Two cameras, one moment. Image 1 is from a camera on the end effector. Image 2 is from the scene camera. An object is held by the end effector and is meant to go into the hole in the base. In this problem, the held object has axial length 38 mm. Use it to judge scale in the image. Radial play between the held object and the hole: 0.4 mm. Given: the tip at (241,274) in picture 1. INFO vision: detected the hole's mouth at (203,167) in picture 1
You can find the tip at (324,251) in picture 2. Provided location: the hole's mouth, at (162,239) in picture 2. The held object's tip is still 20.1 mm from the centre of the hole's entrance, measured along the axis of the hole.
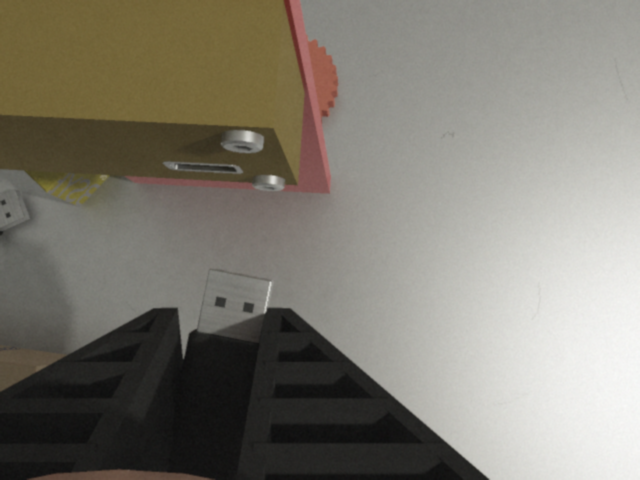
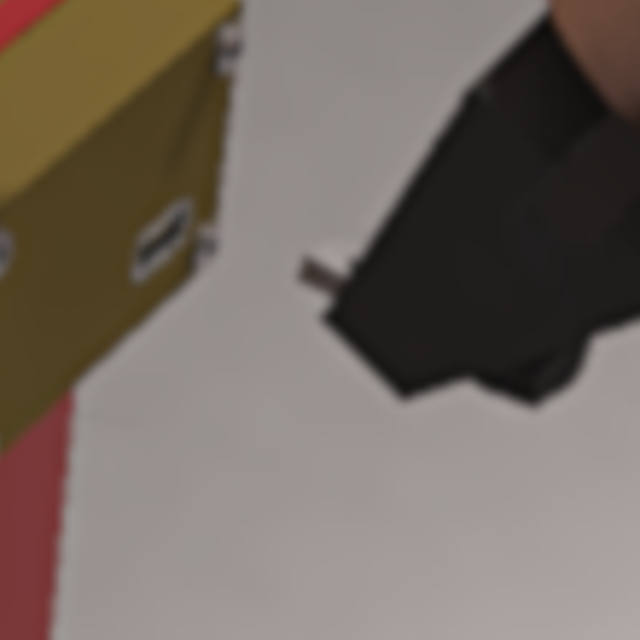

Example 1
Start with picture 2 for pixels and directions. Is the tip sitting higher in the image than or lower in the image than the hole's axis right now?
Higher
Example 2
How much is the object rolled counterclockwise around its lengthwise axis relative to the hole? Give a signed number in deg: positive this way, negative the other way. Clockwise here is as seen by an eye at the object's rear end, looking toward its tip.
-3
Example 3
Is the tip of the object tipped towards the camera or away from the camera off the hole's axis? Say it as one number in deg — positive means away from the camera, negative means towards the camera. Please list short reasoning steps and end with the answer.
If it were straight, the object would be seen about 70° from end-on
It's seen about 67° from end-on
Its rear end leans 70 - 67 = 3° towards the camera, so its tip points away from the camera
Answer: +3
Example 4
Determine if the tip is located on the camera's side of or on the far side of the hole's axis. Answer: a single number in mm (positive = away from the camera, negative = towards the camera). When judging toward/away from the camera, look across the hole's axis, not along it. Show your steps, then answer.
Picture 2: tip at (324,251), hole at (162,239)
Picture 1: tip at (241,274), hole at (203,167)
Let g be the gap along the axis, d the offset away from picture 2's camera, and s the offset downward in picture 2
s ≈ -5.4 mm
In picture 2 it looks 21.4 mm out along the axis: 0.93 g + 0.37 d = 21.4
In picture 1 it looks 8.9 mm across the axis (right is positive): 0.93 d - 0.37 s = 8.9
Solving: g = 20.1 mm, d = 7.4 mm
Answer: +7.4
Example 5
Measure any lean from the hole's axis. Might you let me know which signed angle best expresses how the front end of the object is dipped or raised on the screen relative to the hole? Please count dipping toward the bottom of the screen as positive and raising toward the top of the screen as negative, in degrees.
-8°
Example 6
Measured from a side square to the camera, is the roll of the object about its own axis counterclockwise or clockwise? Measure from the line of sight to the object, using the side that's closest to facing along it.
Counterclockwise
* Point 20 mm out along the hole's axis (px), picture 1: (194,270)
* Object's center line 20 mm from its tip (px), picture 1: (220,378)
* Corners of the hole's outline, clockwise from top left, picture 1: (167,162), (233,166), (238,172), (174,168)
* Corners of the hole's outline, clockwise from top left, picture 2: (140,244), (186,203), (182,235), (137,276)
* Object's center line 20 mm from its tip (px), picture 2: (446,314)
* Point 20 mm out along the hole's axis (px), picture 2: (291,282)
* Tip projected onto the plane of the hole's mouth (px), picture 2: (194,209)
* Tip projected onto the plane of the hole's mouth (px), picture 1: (250,169)
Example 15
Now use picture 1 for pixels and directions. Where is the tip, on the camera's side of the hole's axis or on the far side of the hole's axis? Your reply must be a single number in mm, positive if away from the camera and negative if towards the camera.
-2.0
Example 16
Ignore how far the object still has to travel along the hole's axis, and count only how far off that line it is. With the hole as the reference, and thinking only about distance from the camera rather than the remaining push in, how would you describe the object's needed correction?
Further from the camera
